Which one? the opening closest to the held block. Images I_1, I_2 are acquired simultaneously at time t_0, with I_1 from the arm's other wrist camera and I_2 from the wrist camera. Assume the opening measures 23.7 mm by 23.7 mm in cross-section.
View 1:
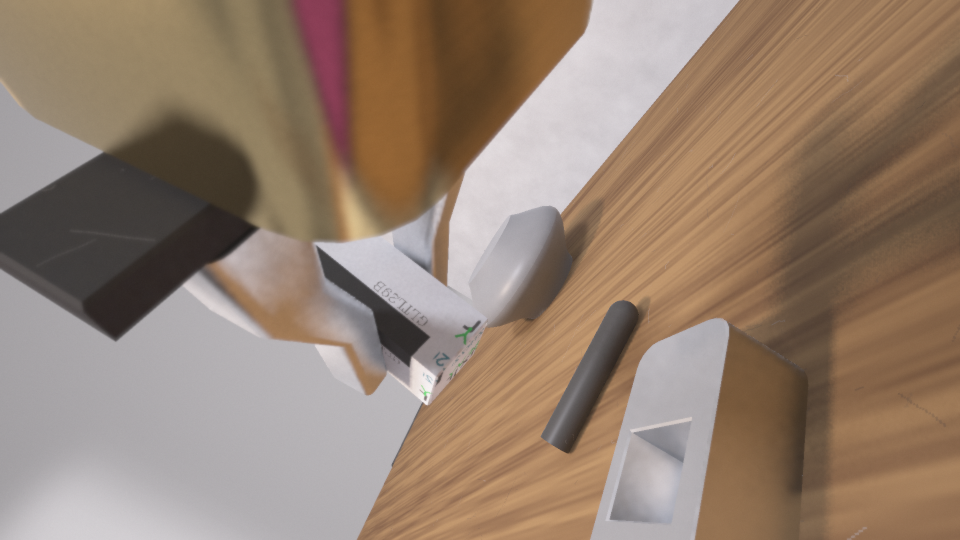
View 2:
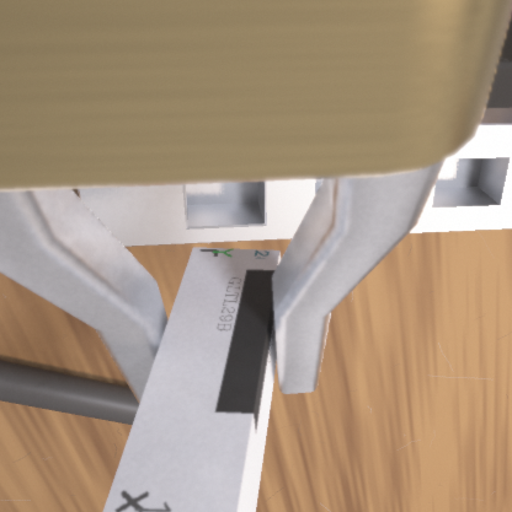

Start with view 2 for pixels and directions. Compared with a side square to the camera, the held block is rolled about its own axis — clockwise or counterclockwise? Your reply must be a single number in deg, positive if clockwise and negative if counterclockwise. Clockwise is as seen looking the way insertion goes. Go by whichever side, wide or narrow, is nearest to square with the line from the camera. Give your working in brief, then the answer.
Across its tip, its midline runs from (201, 279) to (280, 282)
Square to the camera, that would run from (201, 271) to (279, 289)
So it's rolled about 14° counterclockwise
Answer: -14

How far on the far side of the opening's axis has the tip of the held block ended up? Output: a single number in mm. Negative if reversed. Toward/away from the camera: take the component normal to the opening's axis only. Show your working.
View 2: tip at (240, 280), opening at (225, 189)
View 1: tip at (458, 364), opening at (647, 470)
Let g be the gap along the axis, d the offset away from view 2's camera, and s the offset to the right in view 2
s ≈ -0.3 mm
In view 2 it looks 20.6 mm out along the axis: 0.35 g + 0.94 d = 20.6
In view 1 it looks 46.4 mm out along the axis: 0.85 g + 0.46 d - 0.25 s = 46.4
Solving: g = 53.4 mm, d = 2.0 mm
Answer: 2.0

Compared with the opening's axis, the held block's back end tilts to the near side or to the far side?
Far side

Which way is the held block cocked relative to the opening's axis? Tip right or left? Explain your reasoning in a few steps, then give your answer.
Tip at (240, 280)
50 mm back along its center line: (196, 475)
If it were straight, that would be at (267, 430)
The difference has a component of 81.2 px left
At about 6.28 px/mm, that's 81.2 / 6.28 = 12.9 mm
Its back end leans asin(12.9 / 50) = 15° that way, so its tip points right
Answer: Right

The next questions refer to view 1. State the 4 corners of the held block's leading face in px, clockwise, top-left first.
(487, 321), (474, 353), (429, 404), (438, 377)

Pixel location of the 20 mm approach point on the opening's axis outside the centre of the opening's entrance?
(578, 430)

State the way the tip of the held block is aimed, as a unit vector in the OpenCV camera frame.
[0.78, 0.58, -0.22]

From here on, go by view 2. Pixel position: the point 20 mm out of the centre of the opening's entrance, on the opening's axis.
(230, 215)

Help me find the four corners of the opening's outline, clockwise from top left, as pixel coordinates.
(181, 151), (264, 150), (264, 224), (187, 227)

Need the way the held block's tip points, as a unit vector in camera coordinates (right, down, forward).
[0.03, -0.68, 0.74]

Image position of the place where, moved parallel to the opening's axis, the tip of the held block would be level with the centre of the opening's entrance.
(225, 197)

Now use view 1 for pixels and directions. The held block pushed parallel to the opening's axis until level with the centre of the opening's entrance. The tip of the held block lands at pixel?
(641, 471)
